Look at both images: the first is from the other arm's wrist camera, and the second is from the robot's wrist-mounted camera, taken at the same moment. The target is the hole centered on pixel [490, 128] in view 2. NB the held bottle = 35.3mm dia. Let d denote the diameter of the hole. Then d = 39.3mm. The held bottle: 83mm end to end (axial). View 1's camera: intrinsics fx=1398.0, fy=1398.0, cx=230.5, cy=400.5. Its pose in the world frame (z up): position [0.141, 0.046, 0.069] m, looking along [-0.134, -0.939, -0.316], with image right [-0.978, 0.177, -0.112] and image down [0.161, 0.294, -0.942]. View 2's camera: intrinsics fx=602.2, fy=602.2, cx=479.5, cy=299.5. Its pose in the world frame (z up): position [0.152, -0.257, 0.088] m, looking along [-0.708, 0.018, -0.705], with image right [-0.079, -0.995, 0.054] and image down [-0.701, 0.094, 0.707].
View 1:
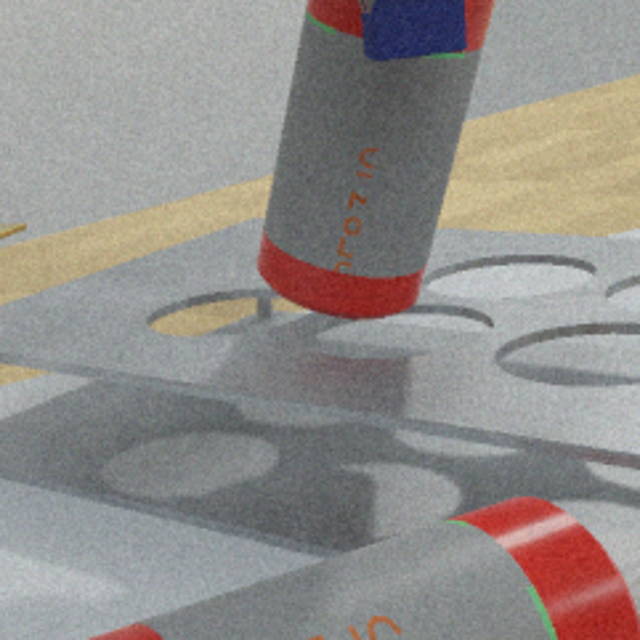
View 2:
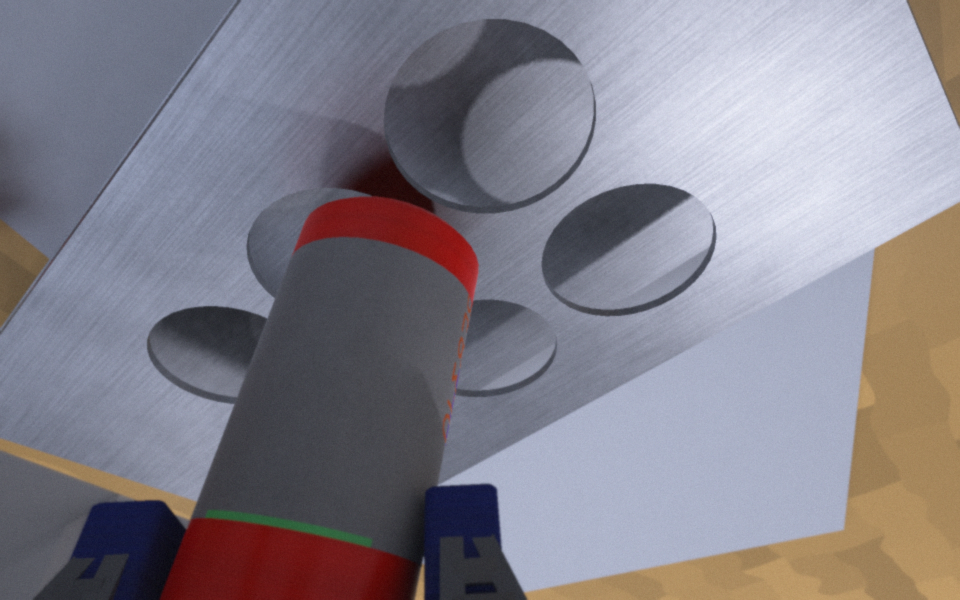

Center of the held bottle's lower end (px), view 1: (335, 285)
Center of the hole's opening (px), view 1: (231, 311)
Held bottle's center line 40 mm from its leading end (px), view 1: (376, 106)
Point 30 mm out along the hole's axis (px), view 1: (216, 181)
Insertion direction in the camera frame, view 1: [0.11, 0.94, 0.32]
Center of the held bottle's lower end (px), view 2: (393, 247)
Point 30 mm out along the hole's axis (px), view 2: (503, 229)
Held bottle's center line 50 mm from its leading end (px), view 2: (321, 501)
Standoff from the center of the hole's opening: 7.7 mm
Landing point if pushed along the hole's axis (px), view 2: (395, 224)
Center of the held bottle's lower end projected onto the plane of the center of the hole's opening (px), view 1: (338, 320)
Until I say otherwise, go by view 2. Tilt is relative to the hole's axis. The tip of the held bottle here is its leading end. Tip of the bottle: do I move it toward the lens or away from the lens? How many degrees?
Away from the lens, 16°
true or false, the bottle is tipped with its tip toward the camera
true
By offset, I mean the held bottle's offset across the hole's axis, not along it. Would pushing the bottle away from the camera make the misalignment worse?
Yes
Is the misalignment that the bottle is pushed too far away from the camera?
Yes
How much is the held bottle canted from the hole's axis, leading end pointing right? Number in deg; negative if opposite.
12
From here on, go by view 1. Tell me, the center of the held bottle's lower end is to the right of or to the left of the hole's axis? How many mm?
Right, 23.5 mm
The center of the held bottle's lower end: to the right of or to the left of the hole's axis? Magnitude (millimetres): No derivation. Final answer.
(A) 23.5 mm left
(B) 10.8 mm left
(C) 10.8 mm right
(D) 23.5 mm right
D
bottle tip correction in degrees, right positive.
16
